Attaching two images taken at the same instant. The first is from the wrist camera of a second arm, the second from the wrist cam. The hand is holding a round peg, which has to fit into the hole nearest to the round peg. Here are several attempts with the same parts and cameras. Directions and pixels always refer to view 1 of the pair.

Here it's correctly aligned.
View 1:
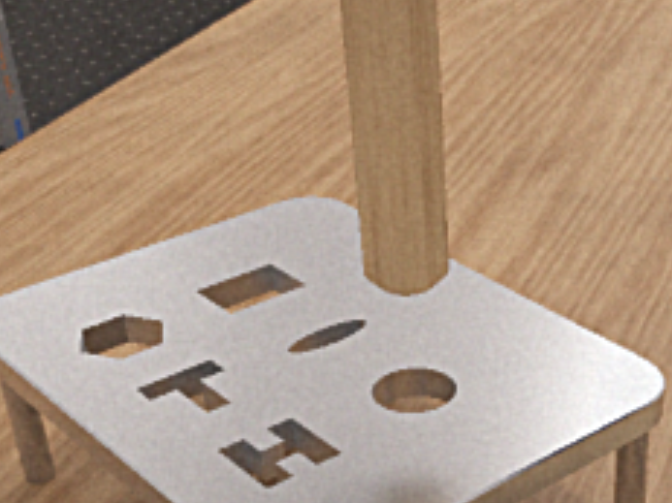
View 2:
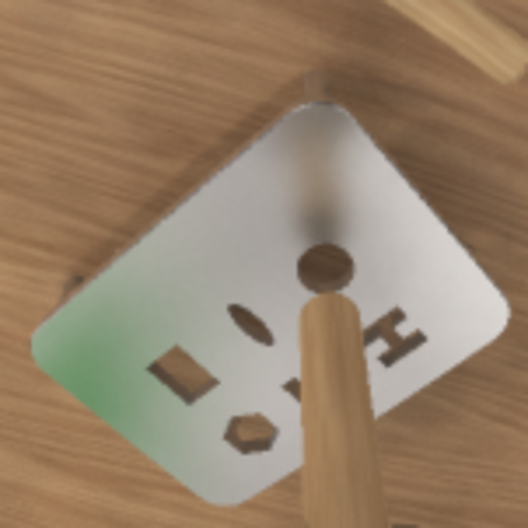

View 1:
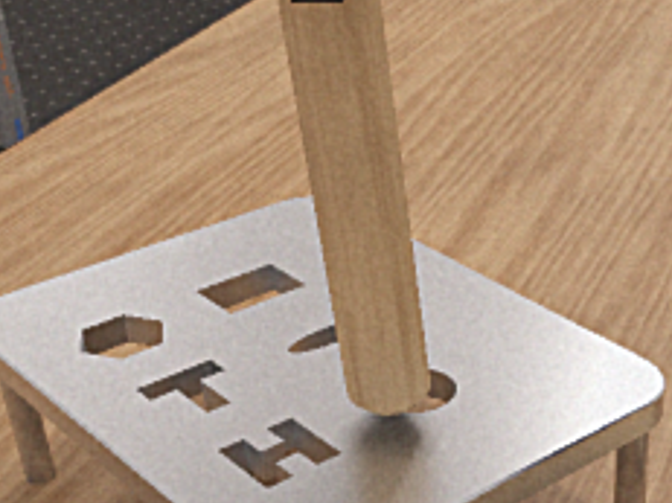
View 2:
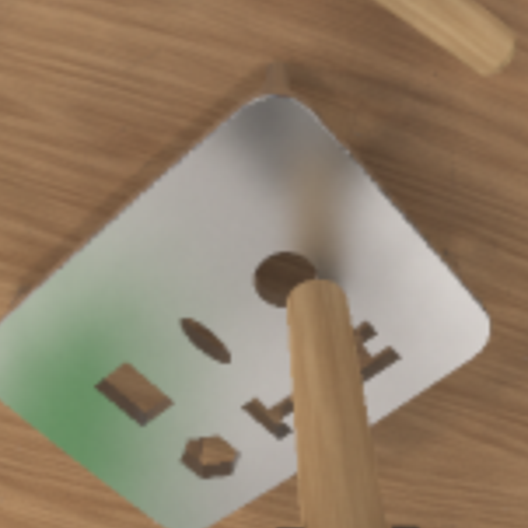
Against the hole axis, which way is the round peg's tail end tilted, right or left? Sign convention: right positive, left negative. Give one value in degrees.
-3.5
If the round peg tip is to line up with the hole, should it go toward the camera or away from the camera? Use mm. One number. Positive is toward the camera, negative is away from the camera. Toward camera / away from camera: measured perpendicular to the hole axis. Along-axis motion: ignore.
-5.6
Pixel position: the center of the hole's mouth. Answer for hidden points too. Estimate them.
[414, 389]
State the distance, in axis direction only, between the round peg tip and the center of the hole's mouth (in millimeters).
2.2

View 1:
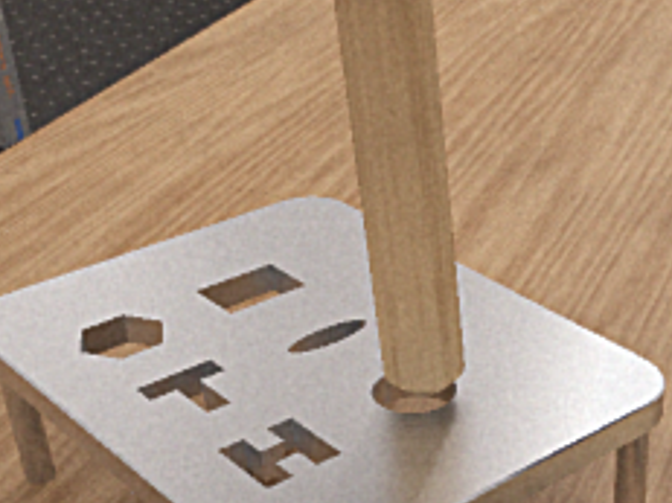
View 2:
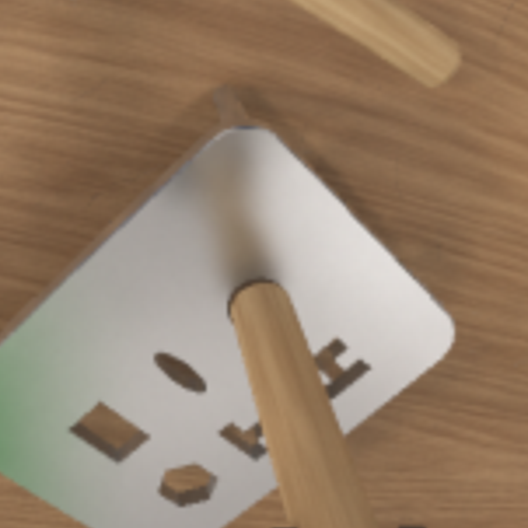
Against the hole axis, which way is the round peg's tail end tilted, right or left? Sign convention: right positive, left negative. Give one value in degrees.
-2.5
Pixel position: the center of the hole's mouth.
[414, 389]
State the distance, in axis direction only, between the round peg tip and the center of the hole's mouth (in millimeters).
1.7

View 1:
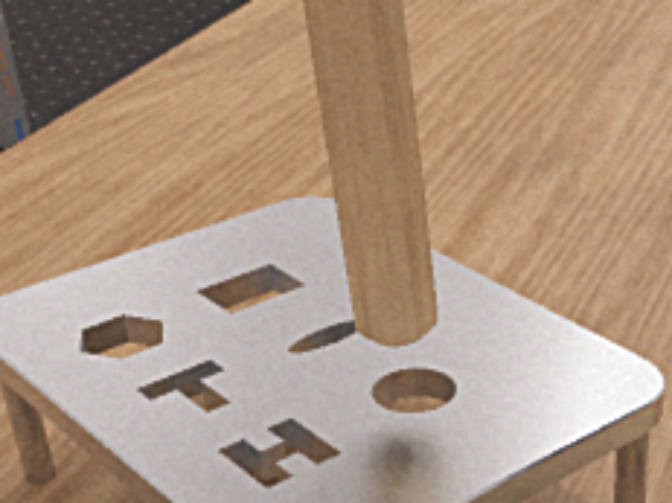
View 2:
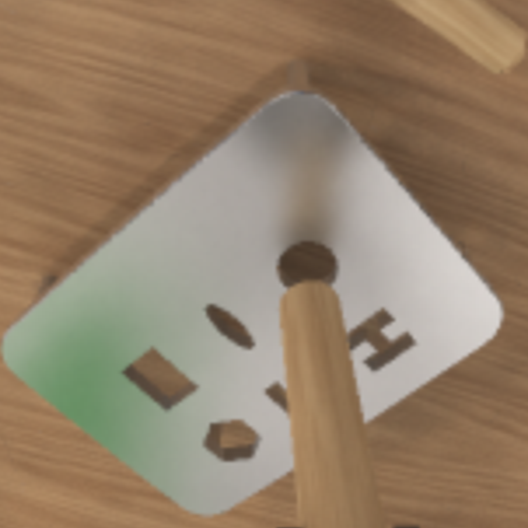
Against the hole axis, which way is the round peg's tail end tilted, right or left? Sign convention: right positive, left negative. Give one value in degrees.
-3.1
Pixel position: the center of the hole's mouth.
[414, 389]
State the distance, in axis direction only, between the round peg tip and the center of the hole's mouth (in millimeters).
9.6
